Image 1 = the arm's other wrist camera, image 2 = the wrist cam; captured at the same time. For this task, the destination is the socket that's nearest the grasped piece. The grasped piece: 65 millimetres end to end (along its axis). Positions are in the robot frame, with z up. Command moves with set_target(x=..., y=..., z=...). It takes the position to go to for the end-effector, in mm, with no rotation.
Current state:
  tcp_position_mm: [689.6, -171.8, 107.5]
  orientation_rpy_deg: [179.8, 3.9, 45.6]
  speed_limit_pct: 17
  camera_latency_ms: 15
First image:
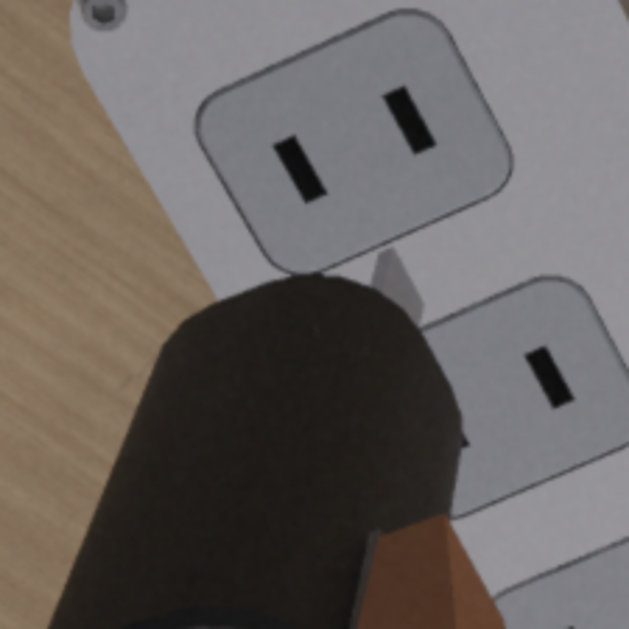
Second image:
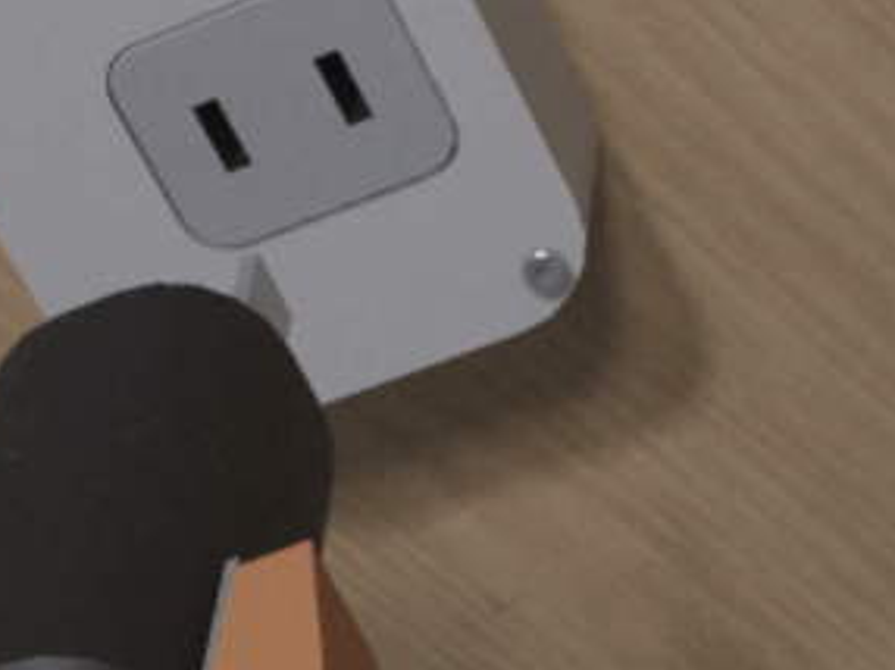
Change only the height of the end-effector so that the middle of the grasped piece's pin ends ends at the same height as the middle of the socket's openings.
set_target(x=689.6, y=-171.8, z=71.2)

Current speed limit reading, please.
17%
